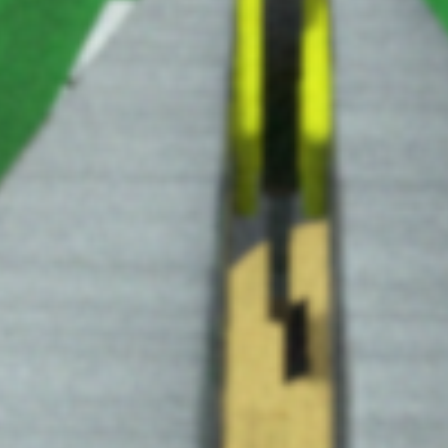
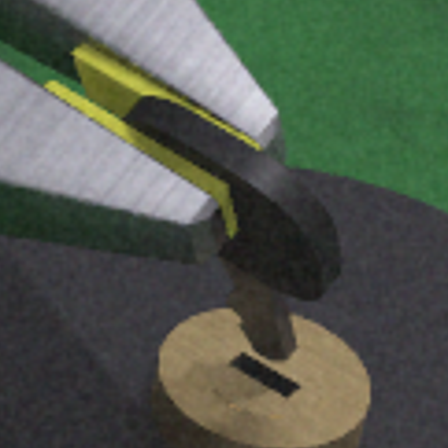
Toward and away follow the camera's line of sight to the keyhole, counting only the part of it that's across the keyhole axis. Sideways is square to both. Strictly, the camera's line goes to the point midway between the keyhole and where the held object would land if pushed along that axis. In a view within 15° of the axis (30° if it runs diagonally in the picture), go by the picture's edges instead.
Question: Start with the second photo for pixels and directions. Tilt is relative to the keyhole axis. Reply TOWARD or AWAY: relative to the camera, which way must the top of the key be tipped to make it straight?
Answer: AWAY
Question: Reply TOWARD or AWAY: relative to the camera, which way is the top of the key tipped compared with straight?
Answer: TOWARD
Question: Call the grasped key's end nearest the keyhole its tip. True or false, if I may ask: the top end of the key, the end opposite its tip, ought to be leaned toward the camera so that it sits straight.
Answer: False
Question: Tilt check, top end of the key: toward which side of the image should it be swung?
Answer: Right
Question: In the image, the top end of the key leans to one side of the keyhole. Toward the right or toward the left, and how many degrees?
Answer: Toward the left, 11°
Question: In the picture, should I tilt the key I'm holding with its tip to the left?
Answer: Yes
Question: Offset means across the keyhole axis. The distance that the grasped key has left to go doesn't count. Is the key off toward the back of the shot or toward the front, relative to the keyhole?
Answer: Toward the front
